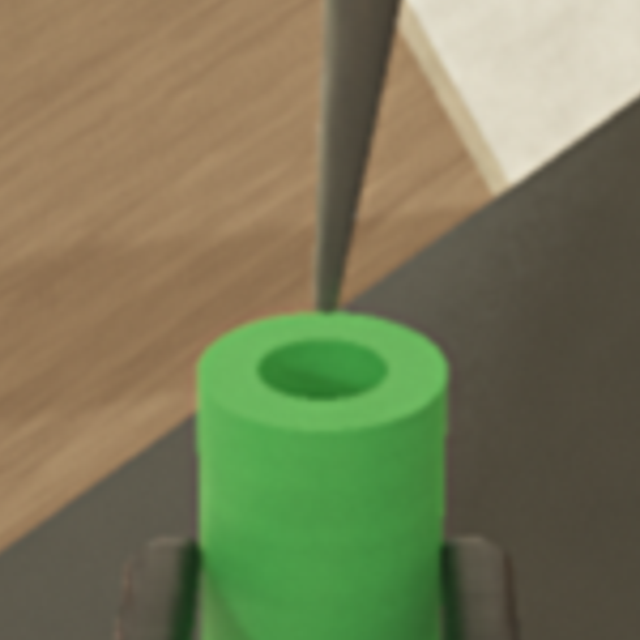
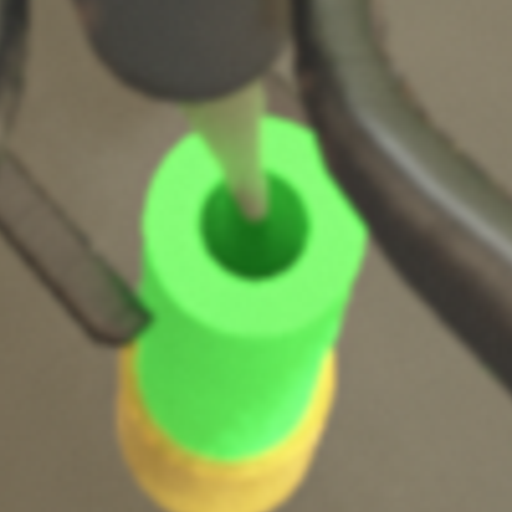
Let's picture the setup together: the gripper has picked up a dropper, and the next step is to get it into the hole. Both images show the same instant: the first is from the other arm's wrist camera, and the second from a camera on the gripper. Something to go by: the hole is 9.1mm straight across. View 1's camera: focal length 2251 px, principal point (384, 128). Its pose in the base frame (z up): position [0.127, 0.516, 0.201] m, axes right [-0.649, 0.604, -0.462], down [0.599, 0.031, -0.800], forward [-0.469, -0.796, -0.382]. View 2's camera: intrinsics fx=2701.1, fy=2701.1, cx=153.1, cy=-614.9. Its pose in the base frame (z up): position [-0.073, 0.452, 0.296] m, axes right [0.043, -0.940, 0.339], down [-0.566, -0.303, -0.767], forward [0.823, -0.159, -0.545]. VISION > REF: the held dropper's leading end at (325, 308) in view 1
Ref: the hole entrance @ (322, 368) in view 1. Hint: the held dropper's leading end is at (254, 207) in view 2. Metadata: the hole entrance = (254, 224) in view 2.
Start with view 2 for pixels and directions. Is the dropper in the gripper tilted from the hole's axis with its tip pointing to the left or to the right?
right

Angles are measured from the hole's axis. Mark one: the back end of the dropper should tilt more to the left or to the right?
right

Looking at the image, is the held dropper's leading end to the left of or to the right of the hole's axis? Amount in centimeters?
left, 0.02 cm

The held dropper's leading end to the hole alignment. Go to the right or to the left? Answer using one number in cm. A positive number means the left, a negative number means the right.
-0.02
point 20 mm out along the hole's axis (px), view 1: (323, 99)
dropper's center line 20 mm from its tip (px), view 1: (357, 44)
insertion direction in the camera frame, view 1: [-0.01, 0.93, 0.37]
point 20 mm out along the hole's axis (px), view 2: (269, 149)
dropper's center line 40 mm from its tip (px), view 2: (203, 38)
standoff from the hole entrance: 0.48 cm
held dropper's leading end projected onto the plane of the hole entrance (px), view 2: (251, 224)
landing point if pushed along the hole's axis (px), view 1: (324, 370)
